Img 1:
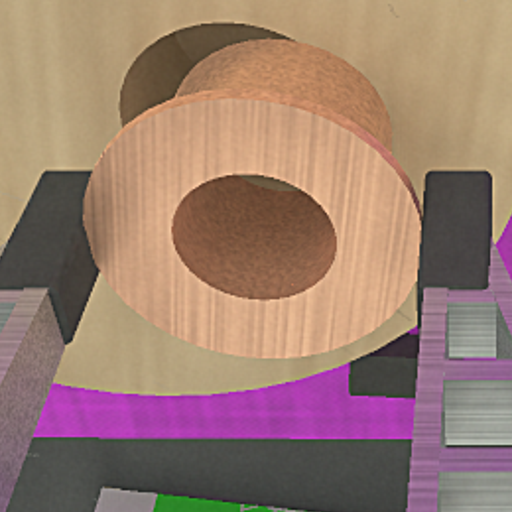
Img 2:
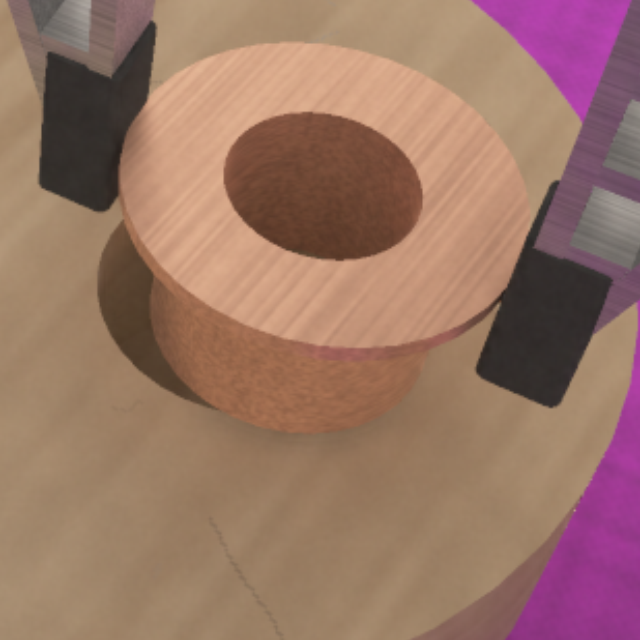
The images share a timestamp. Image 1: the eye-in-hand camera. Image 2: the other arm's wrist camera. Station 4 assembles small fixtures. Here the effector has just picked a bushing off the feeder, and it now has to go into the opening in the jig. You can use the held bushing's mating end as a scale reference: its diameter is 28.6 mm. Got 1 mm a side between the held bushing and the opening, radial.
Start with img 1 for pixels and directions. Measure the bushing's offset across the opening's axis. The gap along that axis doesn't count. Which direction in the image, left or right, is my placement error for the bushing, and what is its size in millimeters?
Right, 5.7 mm
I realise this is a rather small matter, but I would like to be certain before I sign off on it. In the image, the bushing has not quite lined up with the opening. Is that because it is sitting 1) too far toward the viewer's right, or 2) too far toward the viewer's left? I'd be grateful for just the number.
1
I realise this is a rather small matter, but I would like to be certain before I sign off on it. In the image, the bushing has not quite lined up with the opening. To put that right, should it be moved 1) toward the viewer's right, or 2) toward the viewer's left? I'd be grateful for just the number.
2
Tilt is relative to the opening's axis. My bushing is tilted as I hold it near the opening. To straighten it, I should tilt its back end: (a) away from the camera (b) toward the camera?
a
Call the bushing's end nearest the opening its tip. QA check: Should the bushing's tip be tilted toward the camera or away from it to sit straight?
The tip should be tilted 2° toward the camera.
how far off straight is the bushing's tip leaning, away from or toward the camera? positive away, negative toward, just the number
+2°
